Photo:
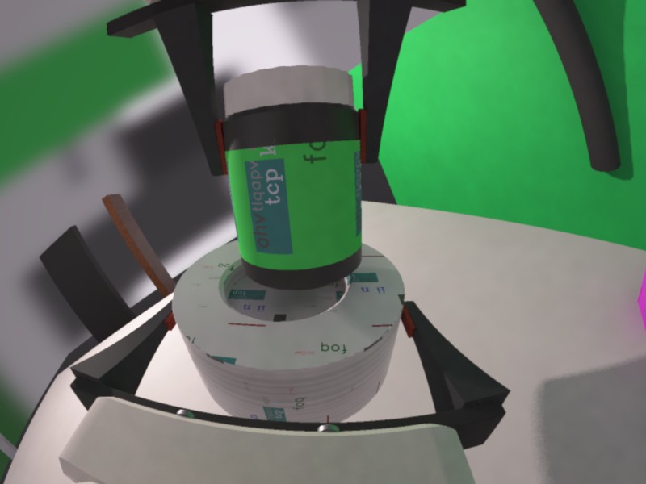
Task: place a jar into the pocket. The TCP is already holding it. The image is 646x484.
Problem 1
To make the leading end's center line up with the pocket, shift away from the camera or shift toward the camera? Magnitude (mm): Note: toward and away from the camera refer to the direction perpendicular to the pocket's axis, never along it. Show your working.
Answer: Leading end at [302, 262], pocket at [284, 276]
Gap along the axis ≈ 5.8 mm
Pushed straight in, it lands at [302, 273]
Its miss has a component of 2.3 px away from the camera
Scale that way ≈ 1.22 px/mm
Offset = 2.3 / 1.22 = 1.9 mm
Answer: Toward, 1.9 mm
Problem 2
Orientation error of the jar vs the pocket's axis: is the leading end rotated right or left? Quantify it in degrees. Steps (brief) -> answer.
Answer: Leading end at [302, 262]
50 mm back along its center line: [292, 143]
If it were straight, that would be at [298, 143]
The difference has a component of 6.3 px left
At about 2.66 px/mm, that's 6.3 / 2.66 = 2.4 mm
Its tail end leans asin(2.4 / 50) = 3° that way, so its leading end points right
Answer: Right, 3°
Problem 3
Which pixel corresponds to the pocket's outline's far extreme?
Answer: [284, 248]
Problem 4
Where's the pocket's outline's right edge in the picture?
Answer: [346, 272]
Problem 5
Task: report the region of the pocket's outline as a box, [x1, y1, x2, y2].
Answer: [223, 248, 347, 317]
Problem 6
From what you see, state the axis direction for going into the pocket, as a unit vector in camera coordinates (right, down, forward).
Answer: [0.00, 0.90, 0.43]
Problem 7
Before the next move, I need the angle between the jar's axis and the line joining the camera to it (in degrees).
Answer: 65°
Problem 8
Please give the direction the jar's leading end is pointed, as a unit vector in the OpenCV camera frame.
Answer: [0.06, 0.93, 0.37]
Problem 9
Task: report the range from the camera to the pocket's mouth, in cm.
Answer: 12.0 cm
